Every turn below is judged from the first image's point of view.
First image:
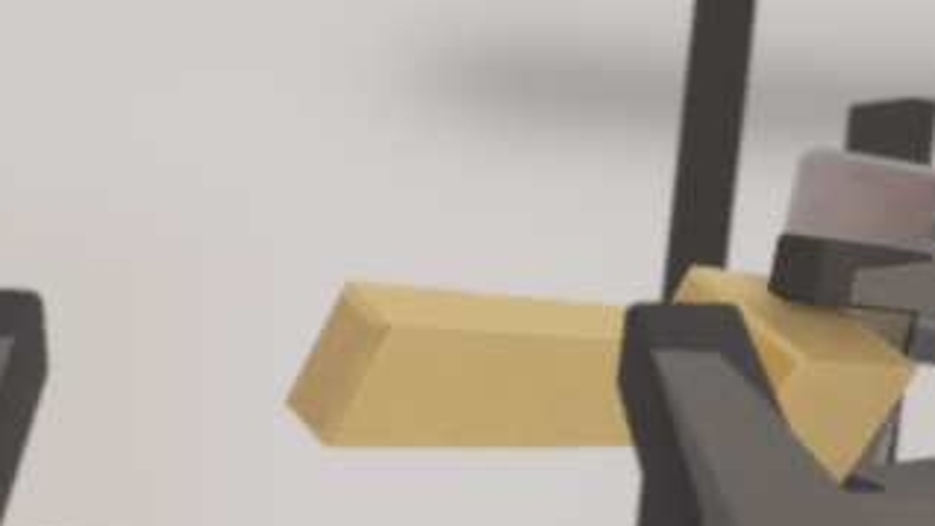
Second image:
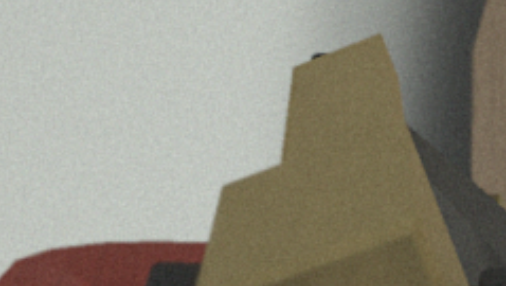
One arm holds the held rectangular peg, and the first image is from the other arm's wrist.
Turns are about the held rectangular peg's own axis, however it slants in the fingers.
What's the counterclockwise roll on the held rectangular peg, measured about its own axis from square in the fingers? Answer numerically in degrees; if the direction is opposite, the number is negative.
-22
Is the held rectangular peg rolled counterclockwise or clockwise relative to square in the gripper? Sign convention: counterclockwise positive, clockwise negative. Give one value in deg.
-22
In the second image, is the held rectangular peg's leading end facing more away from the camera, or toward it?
Away
